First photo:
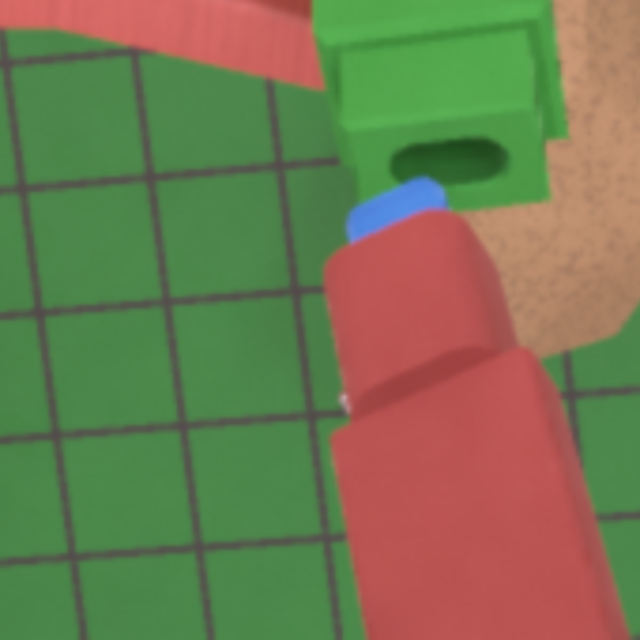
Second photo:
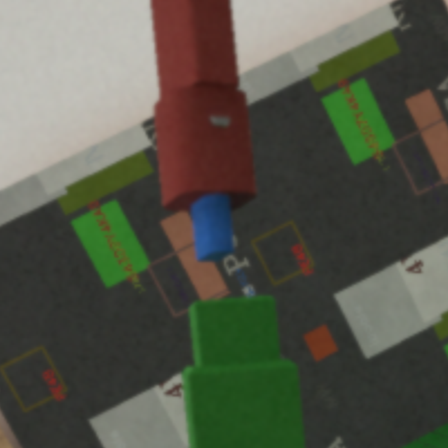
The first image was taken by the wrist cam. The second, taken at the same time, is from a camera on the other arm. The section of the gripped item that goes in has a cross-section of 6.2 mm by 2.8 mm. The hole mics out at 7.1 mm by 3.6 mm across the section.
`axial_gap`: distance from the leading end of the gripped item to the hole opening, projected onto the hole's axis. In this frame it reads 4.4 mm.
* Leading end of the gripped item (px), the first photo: (395, 207)
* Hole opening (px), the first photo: (447, 166)
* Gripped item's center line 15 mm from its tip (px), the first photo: (440, 398)
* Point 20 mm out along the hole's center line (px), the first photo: (463, 421)
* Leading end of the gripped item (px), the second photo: (215, 256)
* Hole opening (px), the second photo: (230, 299)
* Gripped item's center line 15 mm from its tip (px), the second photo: (201, 113)
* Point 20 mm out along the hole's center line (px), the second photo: (211, 108)
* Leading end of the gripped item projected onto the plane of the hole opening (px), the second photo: (219, 299)
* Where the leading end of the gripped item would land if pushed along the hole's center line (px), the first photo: (393, 156)
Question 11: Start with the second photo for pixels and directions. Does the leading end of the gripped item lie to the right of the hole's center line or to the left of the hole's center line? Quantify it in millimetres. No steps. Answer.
1 mm left
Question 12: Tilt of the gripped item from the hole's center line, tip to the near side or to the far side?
Near side
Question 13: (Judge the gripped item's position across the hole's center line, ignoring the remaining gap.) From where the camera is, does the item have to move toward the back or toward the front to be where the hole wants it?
back
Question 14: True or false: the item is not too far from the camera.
True
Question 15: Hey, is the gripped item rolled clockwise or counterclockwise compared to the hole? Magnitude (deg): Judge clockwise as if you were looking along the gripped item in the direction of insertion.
17 degrees counterclockwise
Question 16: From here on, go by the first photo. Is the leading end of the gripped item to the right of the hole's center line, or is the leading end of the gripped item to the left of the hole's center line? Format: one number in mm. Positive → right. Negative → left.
-3
